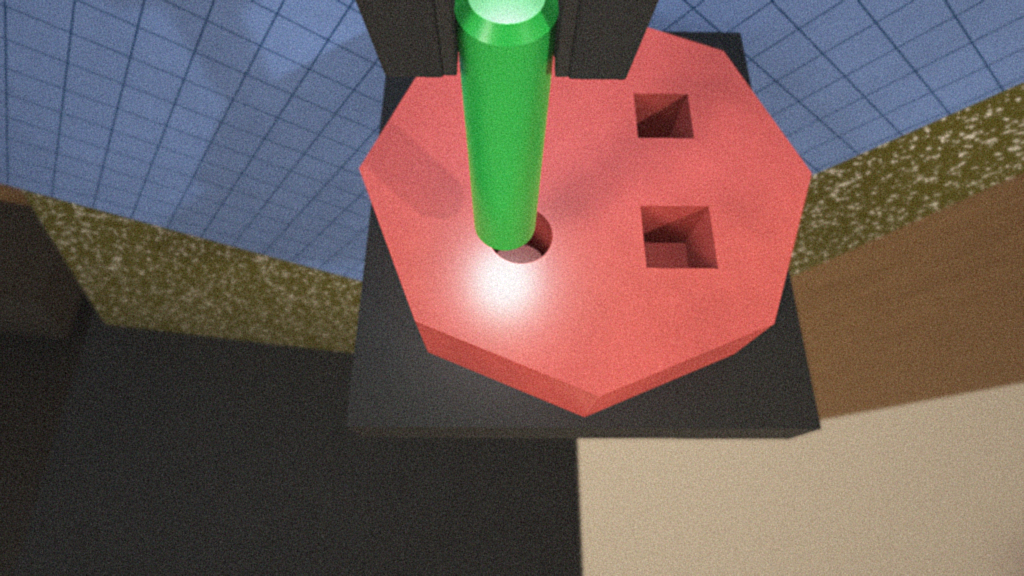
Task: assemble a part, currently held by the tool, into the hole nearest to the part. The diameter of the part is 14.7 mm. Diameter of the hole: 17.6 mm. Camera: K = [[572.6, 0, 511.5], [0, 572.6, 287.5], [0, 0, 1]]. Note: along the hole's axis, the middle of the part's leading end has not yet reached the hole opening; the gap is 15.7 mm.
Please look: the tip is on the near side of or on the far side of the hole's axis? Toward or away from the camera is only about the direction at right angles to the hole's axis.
near side
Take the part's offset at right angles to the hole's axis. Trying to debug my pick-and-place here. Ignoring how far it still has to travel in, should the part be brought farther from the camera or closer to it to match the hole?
Farther
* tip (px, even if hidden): (504, 227)
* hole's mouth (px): (520, 234)
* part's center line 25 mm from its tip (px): (505, 167)
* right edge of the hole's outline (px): (552, 236)
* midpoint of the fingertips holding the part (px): (506, 44)
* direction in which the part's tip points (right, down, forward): [-0.02, 0.39, 0.92]
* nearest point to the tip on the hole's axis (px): (522, 205)
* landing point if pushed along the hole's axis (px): (504, 255)
